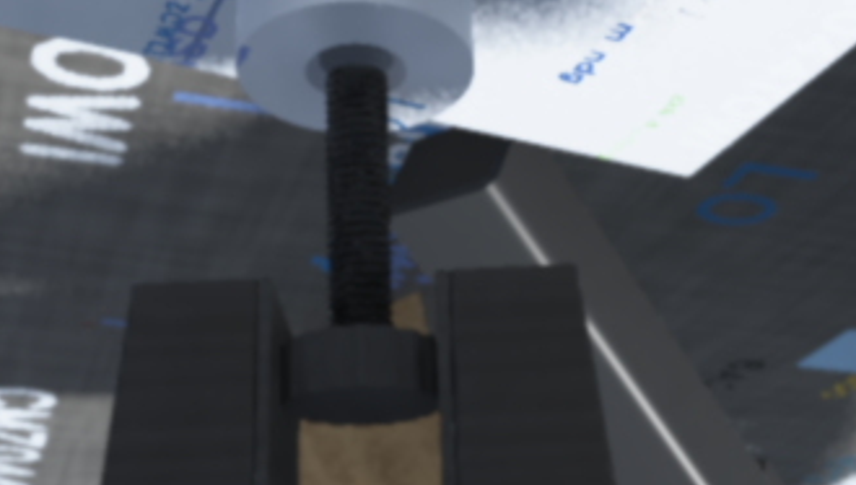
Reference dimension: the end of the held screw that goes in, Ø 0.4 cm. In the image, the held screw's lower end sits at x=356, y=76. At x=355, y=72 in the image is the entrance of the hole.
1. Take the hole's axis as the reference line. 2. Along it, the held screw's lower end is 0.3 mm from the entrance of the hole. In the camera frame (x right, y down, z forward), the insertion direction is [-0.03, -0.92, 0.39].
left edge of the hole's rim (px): x=318, y=72
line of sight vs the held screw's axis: 63 deg
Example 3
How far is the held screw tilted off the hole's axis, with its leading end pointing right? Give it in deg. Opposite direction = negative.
0
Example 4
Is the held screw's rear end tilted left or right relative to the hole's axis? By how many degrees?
0 deg
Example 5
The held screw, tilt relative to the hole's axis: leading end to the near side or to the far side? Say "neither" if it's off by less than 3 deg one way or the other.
near side
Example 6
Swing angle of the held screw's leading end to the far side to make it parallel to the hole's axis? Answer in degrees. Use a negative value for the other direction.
+5
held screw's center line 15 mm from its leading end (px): x=360, y=304
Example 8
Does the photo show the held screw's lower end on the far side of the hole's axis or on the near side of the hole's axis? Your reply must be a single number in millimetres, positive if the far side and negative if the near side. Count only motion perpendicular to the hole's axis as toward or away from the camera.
0.0
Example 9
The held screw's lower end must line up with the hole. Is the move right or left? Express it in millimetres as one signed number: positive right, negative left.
-0.1
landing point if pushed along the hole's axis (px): x=356, y=72
